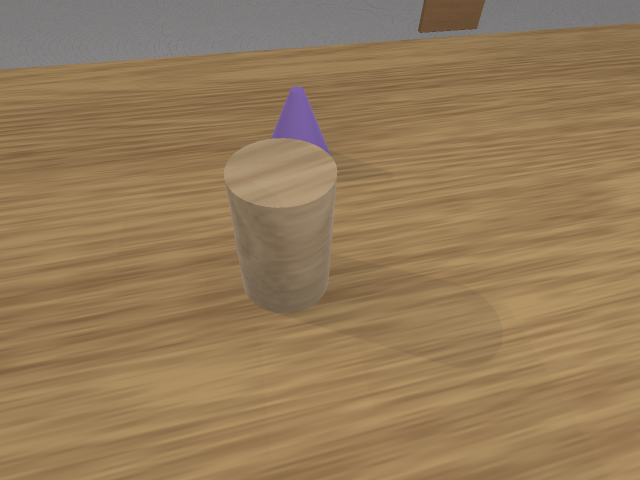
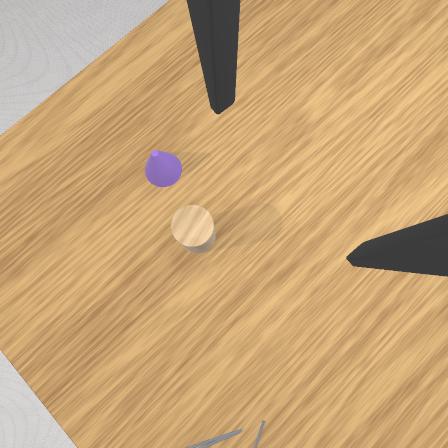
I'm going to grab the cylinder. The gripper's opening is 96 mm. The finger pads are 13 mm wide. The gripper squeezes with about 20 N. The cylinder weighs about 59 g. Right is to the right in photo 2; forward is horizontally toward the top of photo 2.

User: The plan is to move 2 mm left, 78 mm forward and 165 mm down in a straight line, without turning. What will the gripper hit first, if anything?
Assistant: Nothing
